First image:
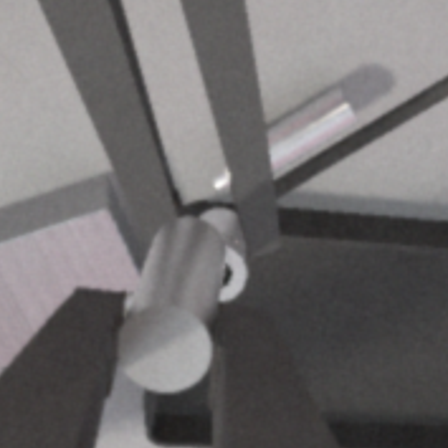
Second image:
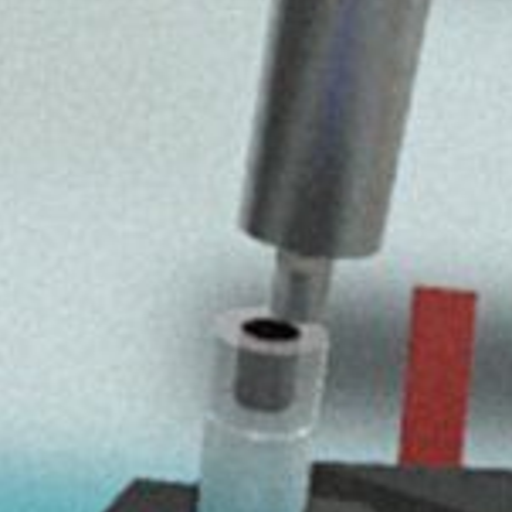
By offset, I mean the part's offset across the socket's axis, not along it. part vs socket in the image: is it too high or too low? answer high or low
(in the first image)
high

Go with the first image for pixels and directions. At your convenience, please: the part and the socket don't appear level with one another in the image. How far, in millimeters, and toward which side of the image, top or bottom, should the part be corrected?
Toward the bottom, 8.8 mm

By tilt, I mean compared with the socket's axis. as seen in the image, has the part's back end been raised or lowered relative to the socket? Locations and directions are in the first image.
it's been lowered.

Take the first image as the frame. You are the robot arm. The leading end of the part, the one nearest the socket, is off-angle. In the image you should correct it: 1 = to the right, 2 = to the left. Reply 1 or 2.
2

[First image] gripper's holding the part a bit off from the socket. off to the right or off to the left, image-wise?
to the left
